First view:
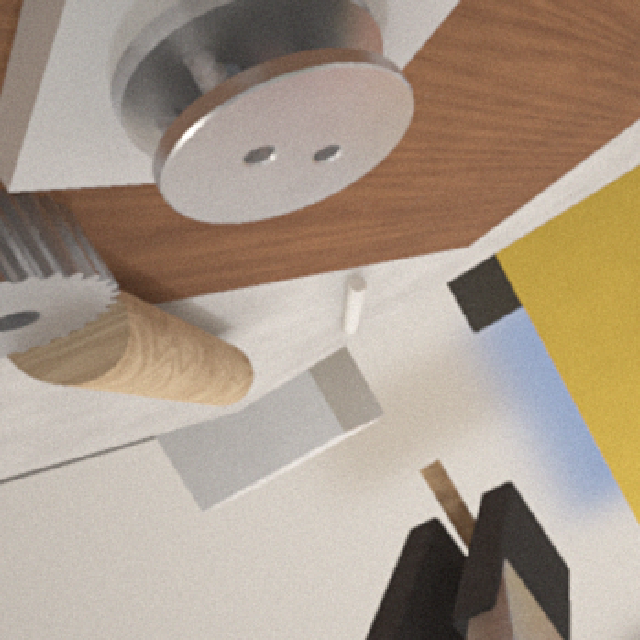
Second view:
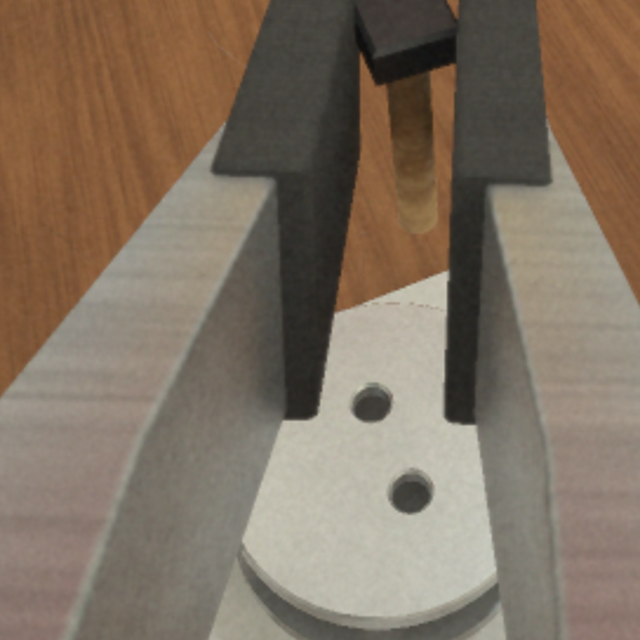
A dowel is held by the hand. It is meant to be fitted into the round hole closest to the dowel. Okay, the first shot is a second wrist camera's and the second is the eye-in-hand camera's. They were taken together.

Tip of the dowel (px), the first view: [429, 464]
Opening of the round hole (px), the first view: [260, 156]
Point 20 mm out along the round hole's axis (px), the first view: [317, 257]
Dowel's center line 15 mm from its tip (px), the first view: [468, 530]
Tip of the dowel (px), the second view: [418, 217]
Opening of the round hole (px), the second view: [410, 490]
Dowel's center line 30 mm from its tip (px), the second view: [404, 24]
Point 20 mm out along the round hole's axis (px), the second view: [409, 420]
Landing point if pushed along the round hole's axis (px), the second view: [418, 490]
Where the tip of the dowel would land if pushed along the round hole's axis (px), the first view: [255, 160]
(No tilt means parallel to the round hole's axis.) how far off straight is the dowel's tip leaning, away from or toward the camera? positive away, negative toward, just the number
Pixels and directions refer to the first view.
+2.3°
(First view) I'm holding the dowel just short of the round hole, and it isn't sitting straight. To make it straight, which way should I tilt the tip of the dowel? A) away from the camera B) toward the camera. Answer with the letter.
B
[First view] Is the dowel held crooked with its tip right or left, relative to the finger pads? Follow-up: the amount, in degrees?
Left, 2.6 degrees
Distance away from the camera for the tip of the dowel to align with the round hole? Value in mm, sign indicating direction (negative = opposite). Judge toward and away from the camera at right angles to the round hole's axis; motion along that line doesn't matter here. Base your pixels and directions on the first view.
-1
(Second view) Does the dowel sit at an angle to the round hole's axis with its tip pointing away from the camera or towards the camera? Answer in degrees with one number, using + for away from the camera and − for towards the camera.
1.4
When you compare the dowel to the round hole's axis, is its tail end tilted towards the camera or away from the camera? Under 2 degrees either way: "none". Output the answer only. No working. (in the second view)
none
